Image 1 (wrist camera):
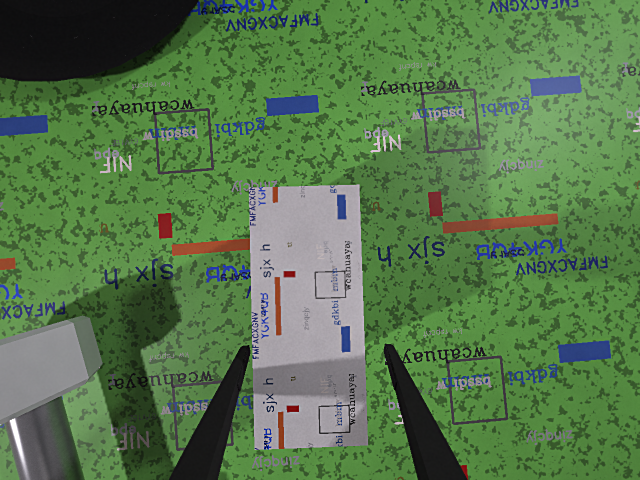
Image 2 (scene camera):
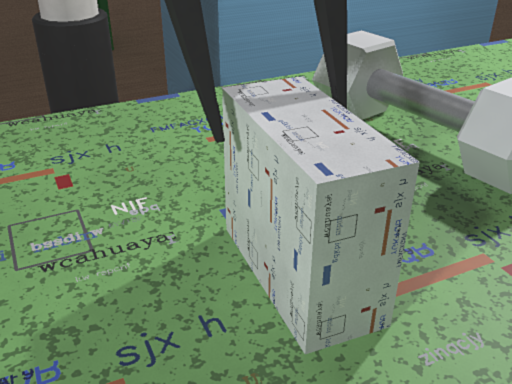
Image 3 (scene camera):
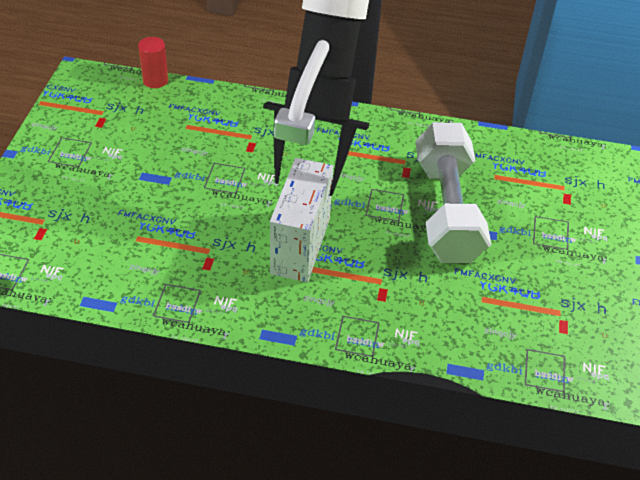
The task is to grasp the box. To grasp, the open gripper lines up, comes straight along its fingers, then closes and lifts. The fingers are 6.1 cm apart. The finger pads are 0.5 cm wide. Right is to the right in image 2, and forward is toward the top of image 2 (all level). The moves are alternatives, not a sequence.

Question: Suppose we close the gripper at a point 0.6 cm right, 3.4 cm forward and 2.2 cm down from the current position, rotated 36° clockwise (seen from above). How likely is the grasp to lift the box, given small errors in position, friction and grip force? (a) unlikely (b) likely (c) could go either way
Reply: a

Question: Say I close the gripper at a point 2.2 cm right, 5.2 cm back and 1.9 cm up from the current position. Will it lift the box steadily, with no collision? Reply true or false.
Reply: false

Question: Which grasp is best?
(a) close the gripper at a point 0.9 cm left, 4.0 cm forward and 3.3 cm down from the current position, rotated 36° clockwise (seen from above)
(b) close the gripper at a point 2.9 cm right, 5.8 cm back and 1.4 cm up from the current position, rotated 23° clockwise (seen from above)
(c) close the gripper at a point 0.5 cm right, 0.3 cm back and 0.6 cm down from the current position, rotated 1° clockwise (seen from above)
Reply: (c)

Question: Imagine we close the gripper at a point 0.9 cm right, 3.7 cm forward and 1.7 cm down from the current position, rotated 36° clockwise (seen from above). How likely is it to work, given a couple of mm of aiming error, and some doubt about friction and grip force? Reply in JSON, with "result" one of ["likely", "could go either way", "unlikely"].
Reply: {"result": "unlikely"}
